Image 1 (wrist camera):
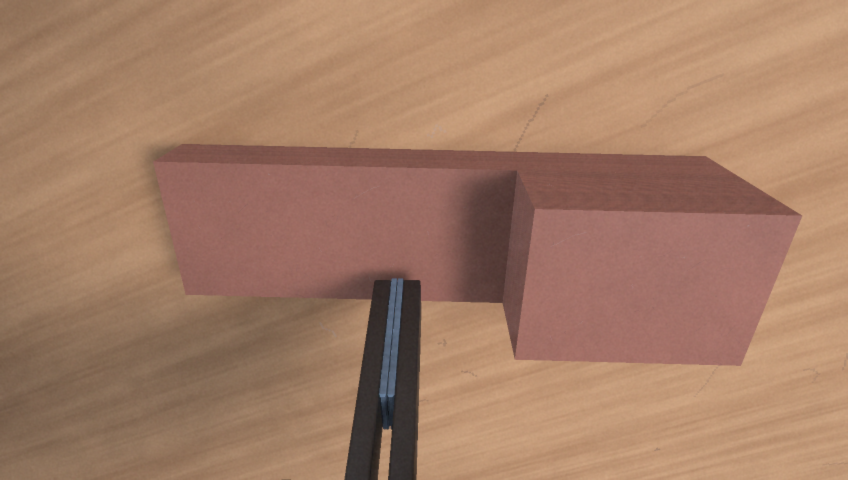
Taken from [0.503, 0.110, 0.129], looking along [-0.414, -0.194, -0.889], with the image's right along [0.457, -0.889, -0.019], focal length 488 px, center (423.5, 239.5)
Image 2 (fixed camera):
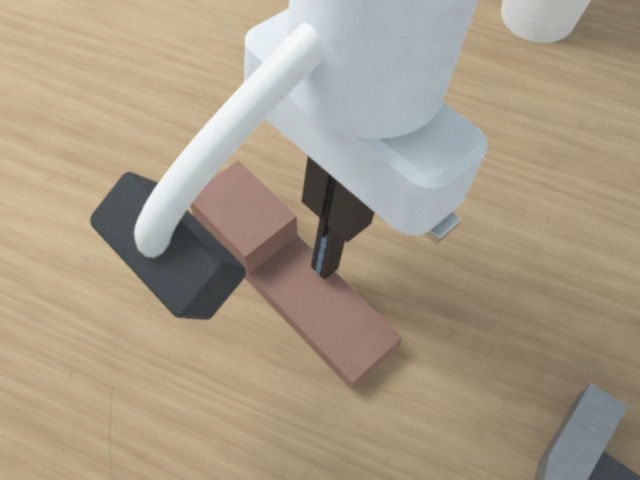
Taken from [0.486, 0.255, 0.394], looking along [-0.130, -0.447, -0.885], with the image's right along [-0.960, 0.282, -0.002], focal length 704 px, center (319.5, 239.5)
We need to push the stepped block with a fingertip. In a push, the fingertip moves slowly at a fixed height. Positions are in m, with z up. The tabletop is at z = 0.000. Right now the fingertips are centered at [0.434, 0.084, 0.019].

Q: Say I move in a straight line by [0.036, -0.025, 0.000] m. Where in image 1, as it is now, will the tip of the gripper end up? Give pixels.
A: [551, 228]

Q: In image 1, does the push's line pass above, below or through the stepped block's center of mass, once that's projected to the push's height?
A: Through it

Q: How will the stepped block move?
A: It slides along with almost no turn.

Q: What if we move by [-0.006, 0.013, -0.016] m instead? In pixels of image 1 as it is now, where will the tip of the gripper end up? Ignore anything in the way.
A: [353, 261]
